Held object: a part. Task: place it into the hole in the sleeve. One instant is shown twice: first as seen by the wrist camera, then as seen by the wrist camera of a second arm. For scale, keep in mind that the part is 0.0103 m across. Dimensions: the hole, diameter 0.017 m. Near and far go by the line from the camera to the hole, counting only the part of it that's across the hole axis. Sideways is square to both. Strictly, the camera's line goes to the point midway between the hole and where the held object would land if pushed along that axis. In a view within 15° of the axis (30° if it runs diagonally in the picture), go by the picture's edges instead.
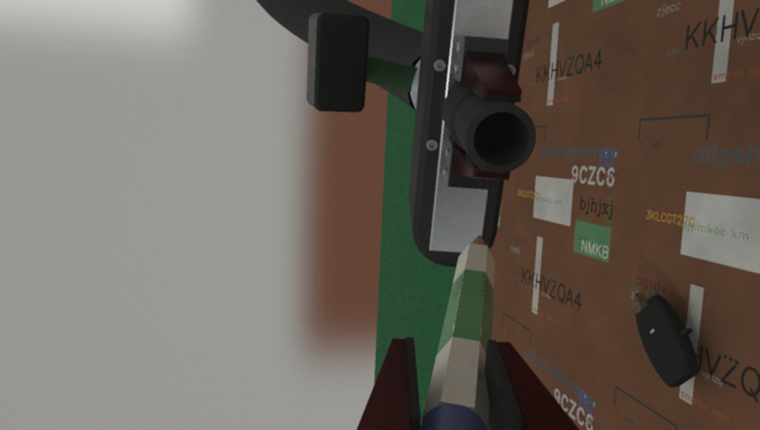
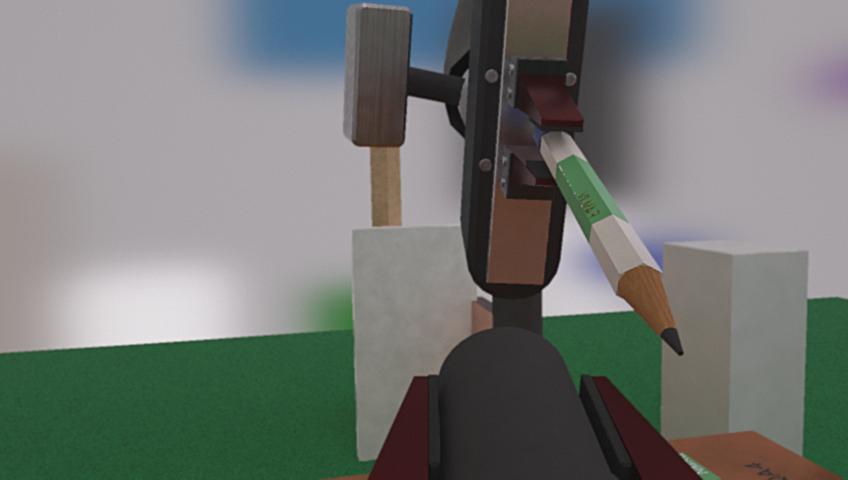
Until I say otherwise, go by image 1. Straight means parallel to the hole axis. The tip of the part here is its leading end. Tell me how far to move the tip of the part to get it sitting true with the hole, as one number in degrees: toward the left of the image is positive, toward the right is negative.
10.9°
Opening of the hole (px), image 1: [500, 139]
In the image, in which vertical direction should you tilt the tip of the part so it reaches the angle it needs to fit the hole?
Up
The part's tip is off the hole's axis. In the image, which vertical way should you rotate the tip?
Up
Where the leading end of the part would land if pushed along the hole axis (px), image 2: [691, 366]
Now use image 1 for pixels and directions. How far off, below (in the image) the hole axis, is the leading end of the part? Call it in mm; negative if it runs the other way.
31
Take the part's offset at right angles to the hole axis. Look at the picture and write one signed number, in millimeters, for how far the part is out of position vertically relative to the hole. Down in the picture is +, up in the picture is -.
+31 mm
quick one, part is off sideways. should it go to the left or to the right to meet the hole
to the right
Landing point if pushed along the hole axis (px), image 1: [477, 232]
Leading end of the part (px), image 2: [680, 353]
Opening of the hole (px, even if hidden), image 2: [502, 385]
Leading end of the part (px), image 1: [479, 237]
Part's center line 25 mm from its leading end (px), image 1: [476, 262]
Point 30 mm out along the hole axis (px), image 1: [522, 160]
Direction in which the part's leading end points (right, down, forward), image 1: [0.20, -0.25, 0.95]
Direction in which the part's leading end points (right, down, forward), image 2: [0.04, 0.48, -0.88]
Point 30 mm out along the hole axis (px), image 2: [486, 311]
